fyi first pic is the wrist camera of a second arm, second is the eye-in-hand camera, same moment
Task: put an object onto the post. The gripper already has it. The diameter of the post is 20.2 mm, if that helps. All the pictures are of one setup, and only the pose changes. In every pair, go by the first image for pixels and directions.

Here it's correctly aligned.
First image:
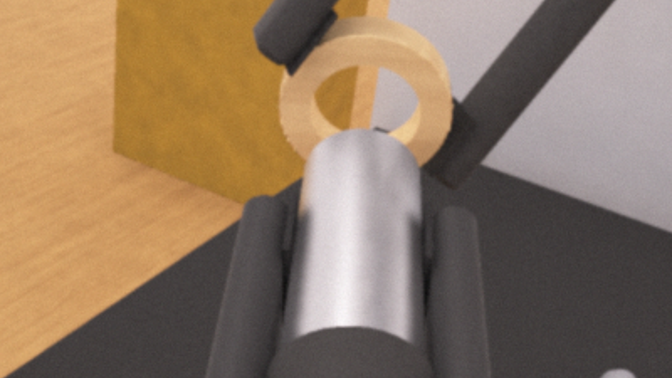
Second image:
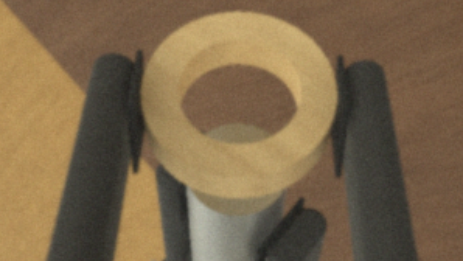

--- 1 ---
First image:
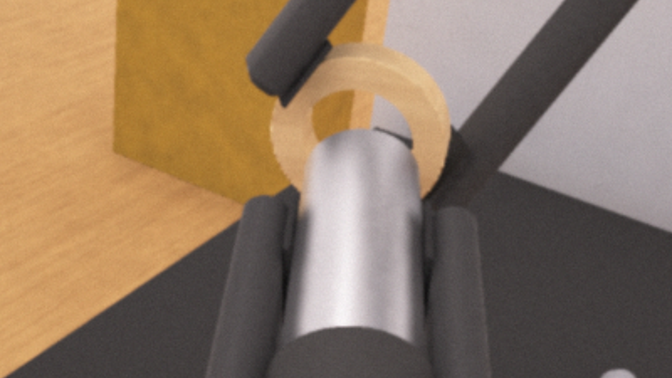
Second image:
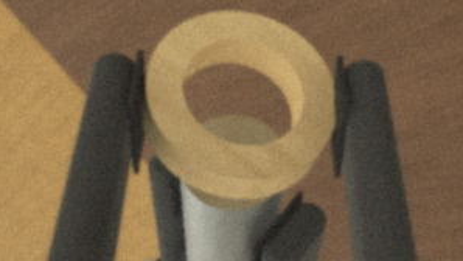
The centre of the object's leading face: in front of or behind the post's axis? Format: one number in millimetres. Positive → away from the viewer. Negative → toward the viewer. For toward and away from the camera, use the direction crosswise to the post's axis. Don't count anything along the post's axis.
1.8

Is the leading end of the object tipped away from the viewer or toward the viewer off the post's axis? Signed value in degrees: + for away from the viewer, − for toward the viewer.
-6

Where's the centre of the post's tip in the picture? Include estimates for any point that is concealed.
(362, 177)

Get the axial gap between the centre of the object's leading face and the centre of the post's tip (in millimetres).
13.9

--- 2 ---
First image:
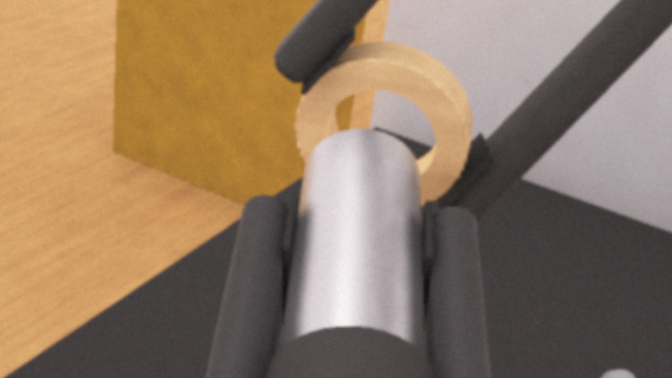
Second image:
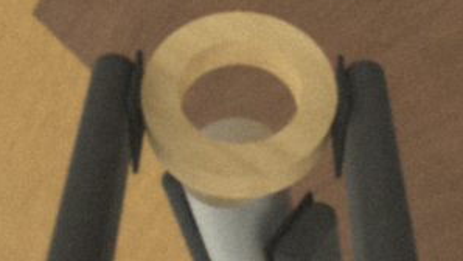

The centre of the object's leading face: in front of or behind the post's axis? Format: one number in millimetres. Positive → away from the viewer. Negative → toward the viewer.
2.3

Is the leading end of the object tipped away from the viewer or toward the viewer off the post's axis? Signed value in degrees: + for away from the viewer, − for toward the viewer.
-2

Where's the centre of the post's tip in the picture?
(362, 177)

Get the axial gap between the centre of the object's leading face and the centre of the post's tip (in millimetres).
15.6
